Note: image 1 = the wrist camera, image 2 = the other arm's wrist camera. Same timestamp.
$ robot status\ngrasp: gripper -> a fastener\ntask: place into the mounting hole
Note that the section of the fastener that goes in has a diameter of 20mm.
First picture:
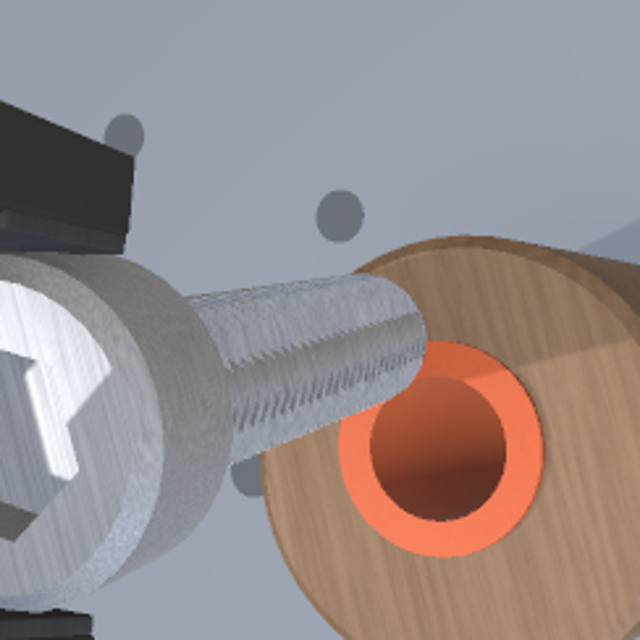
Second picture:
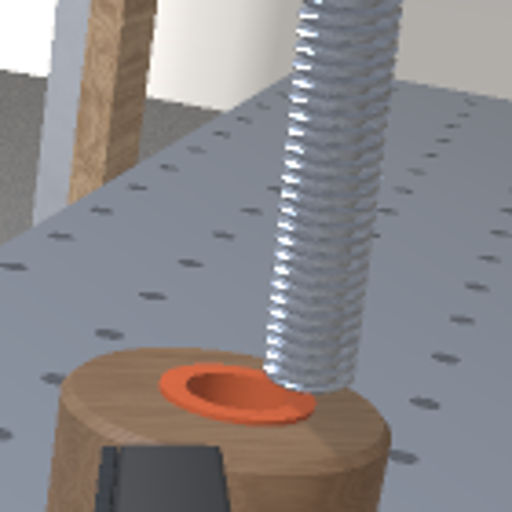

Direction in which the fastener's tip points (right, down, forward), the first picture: [0.41, -0.09, 0.91]
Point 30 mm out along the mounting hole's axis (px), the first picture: x=348, y=459
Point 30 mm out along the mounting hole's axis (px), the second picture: x=261, y=247
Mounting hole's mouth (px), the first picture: x=436, y=448
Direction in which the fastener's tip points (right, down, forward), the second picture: [-0.06, 0.85, 0.53]
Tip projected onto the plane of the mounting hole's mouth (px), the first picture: x=369, y=338
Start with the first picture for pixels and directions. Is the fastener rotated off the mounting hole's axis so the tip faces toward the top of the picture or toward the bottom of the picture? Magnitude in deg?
Up, 6°
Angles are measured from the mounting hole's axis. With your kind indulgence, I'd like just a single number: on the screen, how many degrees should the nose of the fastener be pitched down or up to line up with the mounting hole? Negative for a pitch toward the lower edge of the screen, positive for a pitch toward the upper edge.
-6°
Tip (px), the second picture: x=309, y=373
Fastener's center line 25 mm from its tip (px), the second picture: x=321, y=263
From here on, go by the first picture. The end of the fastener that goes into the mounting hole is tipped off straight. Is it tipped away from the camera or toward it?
away
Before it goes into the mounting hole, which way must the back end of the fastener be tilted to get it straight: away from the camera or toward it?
The back end must be tilted 8° away from the camera.
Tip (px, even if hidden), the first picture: x=364, y=338
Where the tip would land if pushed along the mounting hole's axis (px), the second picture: x=307, y=381
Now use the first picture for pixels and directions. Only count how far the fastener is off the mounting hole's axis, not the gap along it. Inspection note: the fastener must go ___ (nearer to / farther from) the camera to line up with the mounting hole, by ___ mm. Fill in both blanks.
Nearer to, 10.0 mm
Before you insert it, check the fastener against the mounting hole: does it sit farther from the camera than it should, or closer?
Farther
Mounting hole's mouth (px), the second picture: x=237, y=391
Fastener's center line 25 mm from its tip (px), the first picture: x=312, y=352
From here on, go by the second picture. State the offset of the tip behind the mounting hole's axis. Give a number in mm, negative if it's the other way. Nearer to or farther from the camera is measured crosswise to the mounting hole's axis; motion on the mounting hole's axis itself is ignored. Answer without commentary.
13.8
